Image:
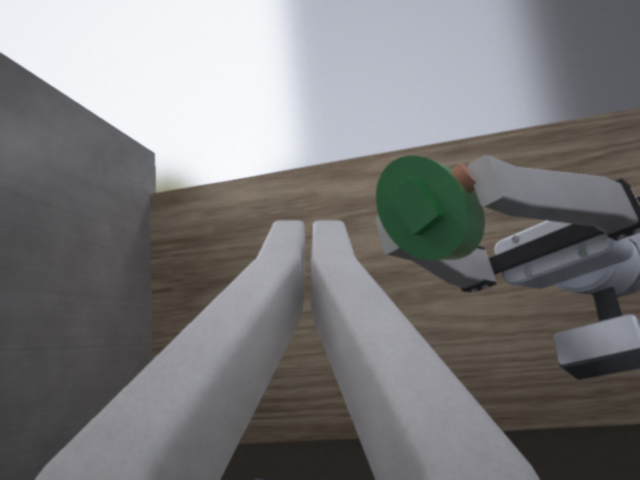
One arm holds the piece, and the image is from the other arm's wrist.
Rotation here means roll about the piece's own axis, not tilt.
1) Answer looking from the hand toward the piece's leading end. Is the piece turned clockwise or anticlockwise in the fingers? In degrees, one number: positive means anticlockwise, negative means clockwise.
-14

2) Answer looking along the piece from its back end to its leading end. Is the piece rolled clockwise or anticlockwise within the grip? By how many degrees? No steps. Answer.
14 deg clockwise

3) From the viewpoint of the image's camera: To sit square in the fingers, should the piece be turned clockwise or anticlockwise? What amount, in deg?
14 deg clockwise
